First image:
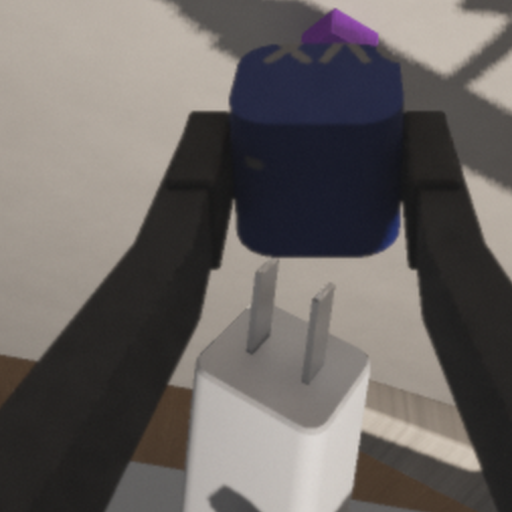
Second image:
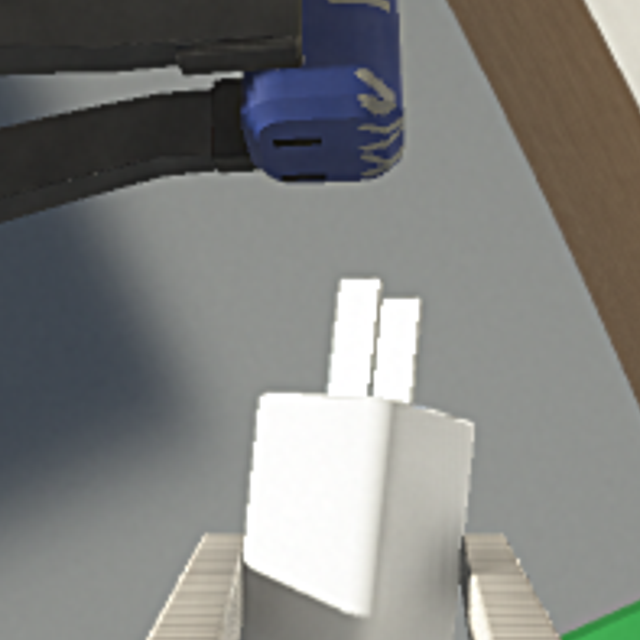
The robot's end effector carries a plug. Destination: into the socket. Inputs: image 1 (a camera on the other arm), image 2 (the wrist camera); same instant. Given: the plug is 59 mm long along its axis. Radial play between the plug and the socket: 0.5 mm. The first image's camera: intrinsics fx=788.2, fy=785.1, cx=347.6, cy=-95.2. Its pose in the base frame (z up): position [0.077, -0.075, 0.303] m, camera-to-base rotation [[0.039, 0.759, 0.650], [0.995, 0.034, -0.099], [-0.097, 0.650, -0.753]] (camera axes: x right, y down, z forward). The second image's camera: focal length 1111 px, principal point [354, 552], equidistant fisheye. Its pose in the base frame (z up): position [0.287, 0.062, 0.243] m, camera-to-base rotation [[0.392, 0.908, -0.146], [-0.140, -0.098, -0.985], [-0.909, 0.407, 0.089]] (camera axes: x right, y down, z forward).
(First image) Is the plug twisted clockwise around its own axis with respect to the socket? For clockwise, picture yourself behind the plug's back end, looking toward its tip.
No

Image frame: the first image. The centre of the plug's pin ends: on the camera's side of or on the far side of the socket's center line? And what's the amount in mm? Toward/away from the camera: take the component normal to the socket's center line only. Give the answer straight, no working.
12.3 mm to the far side

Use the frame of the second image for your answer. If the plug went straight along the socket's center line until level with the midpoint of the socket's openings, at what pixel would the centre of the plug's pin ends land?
[379, 164]

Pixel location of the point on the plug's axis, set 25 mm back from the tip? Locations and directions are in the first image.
[281, 388]

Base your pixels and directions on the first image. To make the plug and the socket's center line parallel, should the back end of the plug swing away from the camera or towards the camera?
Away

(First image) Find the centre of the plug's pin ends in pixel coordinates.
[295, 276]

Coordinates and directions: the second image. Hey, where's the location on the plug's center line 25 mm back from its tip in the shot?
[367, 451]

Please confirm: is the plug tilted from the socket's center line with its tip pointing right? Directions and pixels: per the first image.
Yes

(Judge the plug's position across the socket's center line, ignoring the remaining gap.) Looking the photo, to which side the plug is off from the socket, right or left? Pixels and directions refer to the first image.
Left

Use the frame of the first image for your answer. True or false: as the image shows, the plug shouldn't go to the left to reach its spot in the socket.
True

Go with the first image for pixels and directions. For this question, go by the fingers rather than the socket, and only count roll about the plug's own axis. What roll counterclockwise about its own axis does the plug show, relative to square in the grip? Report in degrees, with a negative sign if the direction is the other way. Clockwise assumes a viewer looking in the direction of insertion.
+31

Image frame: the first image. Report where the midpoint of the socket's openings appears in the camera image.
[304, 232]

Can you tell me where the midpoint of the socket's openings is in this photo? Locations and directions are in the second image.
[300, 160]

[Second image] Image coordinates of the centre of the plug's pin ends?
[383, 289]

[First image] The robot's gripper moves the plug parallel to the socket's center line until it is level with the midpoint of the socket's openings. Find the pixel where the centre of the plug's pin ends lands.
[292, 185]

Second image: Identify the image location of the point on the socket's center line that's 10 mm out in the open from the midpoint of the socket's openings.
[301, 218]
